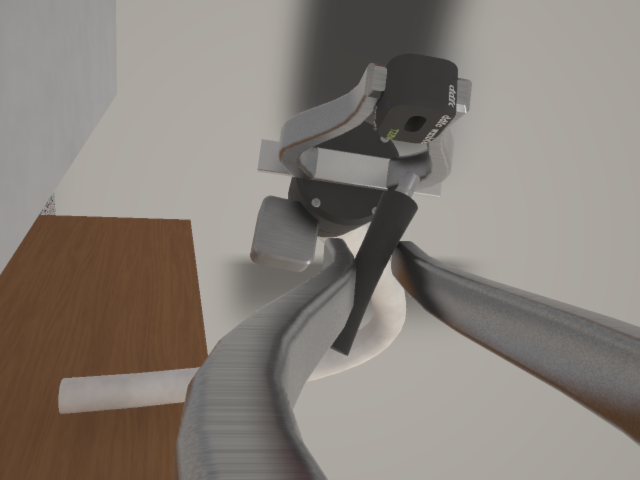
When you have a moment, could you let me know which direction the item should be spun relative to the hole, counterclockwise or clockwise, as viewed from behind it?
Clockwise
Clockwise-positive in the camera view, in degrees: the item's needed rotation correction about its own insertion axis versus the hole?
8.3°
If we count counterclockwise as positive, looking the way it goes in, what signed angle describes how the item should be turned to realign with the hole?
-8.3°
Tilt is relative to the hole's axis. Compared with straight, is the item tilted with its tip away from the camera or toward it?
It's tilted with its tip away from the camera.
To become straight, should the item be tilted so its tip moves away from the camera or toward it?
It should be tilted so its tip moves toward the camera.
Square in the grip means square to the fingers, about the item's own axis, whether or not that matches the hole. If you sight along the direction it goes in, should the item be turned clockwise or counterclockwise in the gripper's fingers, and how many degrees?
Clockwise, 7.8 degrees
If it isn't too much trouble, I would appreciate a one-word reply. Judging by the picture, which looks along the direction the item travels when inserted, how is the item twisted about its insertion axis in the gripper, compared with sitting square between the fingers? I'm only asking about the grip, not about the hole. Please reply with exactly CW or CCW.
CCW
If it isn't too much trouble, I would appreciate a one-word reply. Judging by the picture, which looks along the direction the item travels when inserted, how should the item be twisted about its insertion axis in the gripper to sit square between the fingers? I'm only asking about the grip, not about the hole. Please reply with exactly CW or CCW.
CW
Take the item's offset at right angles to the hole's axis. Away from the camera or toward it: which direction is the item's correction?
Away from the camera.
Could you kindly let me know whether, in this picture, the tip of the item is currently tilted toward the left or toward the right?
The tip is tilted toward the right.
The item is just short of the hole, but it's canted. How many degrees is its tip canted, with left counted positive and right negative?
-20.1°
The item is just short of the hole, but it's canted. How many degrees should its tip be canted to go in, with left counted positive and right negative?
+20.1°
